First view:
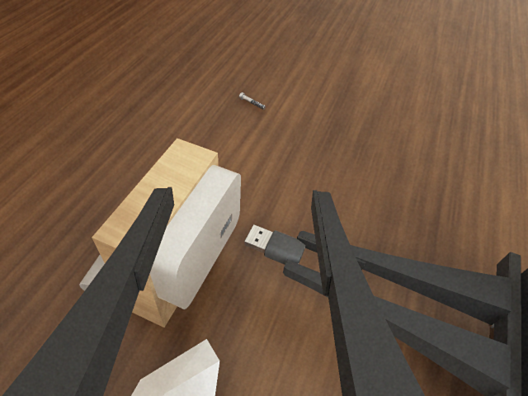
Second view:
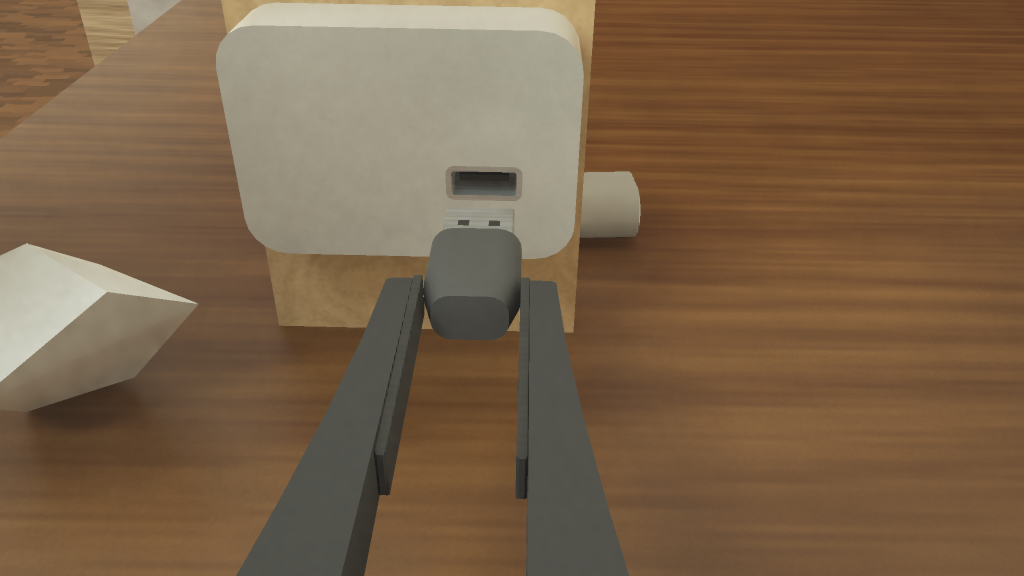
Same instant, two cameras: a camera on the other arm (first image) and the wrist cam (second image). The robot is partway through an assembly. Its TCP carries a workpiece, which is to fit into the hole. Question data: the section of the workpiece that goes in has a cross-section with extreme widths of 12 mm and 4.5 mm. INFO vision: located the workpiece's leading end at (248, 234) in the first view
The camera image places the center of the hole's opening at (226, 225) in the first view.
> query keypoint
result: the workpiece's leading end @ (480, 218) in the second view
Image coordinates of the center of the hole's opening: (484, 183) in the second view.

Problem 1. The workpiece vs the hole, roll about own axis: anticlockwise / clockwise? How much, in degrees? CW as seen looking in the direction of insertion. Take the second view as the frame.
0°
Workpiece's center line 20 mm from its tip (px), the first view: (283, 248)
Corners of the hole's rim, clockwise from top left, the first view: (231, 214), (231, 220), (221, 237), (220, 231)
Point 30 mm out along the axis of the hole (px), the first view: (276, 246)
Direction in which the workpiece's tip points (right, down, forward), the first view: [-0.92, -0.34, 0.21]
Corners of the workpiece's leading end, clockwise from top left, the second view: (446, 206), (514, 208), (514, 230), (447, 228)
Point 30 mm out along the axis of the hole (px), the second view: (474, 266)
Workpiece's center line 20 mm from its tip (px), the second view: (474, 279)
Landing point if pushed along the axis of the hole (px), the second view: (484, 184)
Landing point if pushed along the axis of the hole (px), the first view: (226, 225)
